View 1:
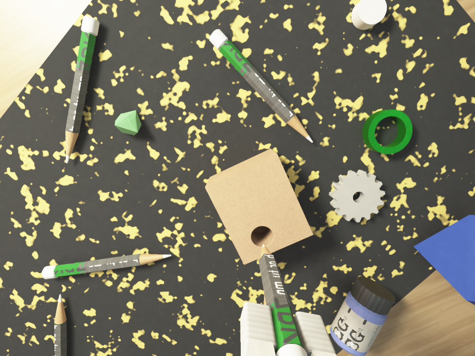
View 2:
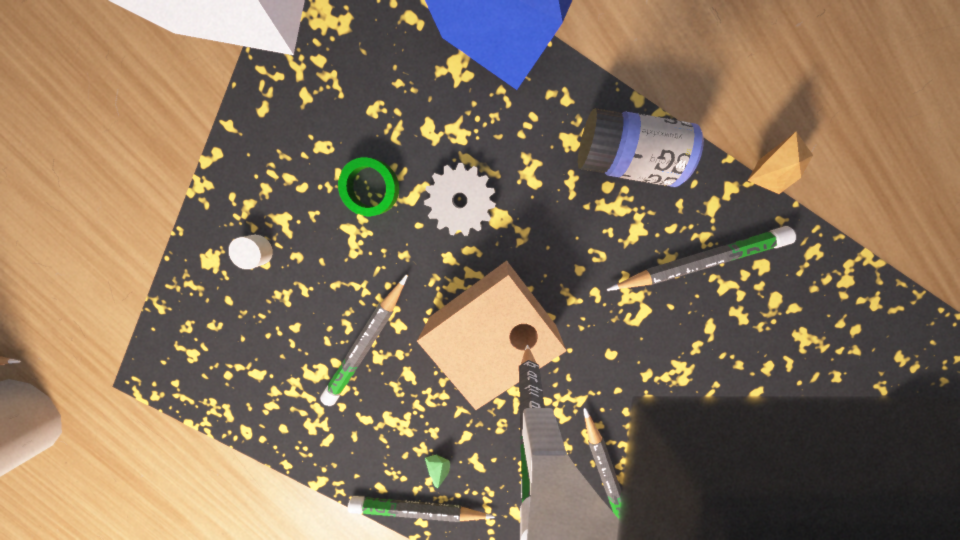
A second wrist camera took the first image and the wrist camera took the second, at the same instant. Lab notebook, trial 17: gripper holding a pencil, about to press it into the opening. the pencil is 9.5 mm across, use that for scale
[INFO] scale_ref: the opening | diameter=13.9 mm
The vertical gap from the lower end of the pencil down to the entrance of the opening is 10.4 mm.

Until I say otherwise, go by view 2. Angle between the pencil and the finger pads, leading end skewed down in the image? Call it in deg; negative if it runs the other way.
-0.8
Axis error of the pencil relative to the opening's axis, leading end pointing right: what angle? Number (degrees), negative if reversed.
2.5
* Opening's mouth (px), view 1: x=262, y=236
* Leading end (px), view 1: x=263, y=245
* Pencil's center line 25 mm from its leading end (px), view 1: x=268, y=263
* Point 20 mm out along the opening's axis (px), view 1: x=265, y=250
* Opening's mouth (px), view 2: x=523, y=336
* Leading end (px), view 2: x=527, y=346
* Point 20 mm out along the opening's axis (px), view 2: x=527, y=355
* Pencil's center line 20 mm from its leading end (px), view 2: x=529, y=367
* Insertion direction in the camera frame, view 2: [0.04, -0.24, 0.97]
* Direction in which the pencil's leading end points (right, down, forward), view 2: [0.09, -0.25, 0.96]
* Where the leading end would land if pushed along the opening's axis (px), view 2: x=525, y=336
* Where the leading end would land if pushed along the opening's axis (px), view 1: x=261, y=238
